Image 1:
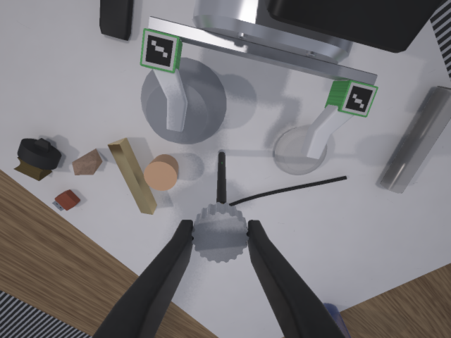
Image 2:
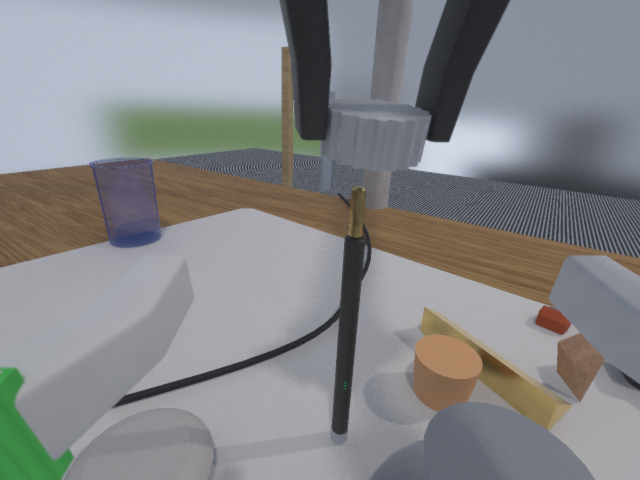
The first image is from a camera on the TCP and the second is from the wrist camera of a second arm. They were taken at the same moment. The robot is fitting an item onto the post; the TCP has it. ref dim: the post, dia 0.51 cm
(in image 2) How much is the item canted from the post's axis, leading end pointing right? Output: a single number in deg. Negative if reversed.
-3.4

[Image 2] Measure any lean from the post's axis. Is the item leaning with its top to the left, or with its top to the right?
Top to the right

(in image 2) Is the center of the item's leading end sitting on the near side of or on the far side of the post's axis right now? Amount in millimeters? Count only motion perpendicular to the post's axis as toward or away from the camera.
5 mm to the near side

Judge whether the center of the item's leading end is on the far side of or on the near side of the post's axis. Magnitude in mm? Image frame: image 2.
5 mm to the near side

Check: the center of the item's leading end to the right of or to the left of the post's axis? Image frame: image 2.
Right

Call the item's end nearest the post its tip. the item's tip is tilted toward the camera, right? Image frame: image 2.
no

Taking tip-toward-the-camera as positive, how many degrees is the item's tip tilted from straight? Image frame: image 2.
-9.7 degrees
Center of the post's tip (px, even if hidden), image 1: (221, 221)
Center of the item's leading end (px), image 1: (220, 226)
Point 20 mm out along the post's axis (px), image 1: (221, 242)
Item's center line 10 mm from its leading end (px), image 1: (220, 234)
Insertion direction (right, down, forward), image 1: [-0.01, -0.43, 0.90]
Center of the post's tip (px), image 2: (359, 186)
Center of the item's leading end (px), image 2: (369, 153)
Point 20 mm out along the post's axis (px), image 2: (364, 126)
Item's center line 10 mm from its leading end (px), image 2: (374, 121)
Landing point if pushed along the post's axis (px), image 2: (366, 190)
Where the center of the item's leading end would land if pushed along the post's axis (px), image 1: (220, 214)
